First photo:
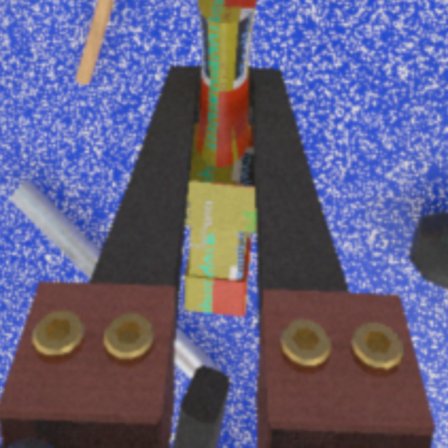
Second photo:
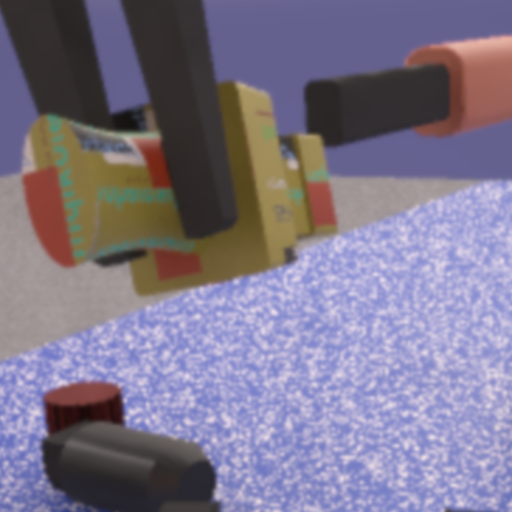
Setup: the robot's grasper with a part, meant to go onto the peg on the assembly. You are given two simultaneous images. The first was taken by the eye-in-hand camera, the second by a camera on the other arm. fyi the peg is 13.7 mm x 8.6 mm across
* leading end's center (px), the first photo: (219, 279)
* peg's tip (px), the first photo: (206, 393)
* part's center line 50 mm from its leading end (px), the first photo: (224, 99)
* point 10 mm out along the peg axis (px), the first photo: (213, 357)
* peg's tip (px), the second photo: (323, 114)
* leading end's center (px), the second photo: (298, 191)
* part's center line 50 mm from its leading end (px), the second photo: (153, 191)
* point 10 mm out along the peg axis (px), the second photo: (297, 119)
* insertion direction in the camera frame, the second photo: [0.50, -0.23, 0.83]
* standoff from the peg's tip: 18.4 mm
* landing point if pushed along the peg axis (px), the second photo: (345, 177)
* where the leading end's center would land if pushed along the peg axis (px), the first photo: (206, 343)
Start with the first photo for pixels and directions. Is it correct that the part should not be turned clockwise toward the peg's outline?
No
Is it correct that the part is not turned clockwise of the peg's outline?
Yes
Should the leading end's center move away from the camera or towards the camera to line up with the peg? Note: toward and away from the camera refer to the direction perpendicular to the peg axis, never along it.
towards
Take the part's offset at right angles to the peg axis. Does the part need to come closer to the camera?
Yes.
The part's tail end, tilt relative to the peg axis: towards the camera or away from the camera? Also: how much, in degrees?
towards, 8 deg
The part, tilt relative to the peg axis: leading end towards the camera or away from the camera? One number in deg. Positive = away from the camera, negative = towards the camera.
8
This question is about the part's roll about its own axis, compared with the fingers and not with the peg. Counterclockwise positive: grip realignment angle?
+5°
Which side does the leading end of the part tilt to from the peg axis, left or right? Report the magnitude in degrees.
right, 7 deg
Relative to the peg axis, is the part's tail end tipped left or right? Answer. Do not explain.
left
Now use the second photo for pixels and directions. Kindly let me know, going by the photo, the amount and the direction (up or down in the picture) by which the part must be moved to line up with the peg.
Up, 13.5 mm
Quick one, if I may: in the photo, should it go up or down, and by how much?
Up, 13.5 mm
